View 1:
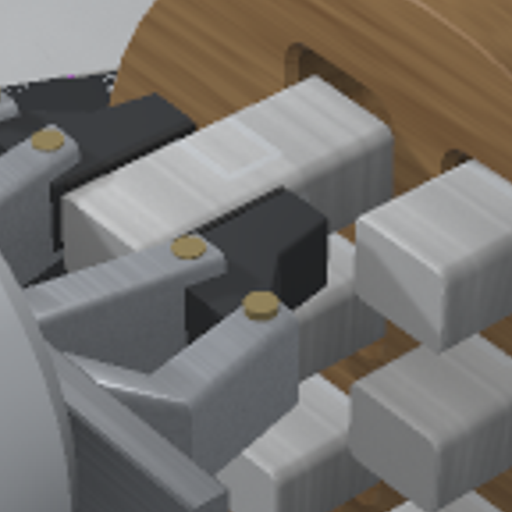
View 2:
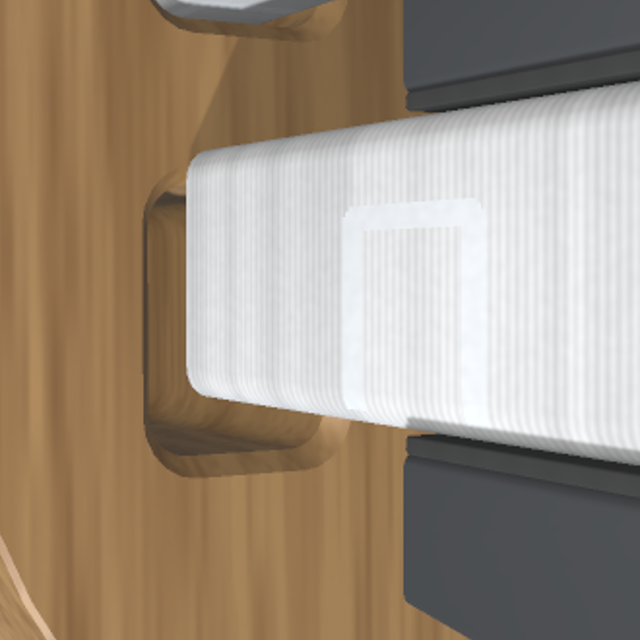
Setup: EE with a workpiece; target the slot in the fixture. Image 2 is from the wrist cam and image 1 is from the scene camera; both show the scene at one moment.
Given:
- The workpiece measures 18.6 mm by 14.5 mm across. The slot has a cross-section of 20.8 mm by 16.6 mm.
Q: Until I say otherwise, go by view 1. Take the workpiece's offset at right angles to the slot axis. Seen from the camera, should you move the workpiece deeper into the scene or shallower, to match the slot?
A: Deeper

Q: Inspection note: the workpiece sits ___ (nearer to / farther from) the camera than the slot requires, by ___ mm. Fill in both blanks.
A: Nearer to, 2 mm

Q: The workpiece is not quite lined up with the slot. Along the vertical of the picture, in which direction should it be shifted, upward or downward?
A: Upward

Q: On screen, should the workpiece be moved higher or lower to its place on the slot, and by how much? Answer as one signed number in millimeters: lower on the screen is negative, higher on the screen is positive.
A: +3 mm
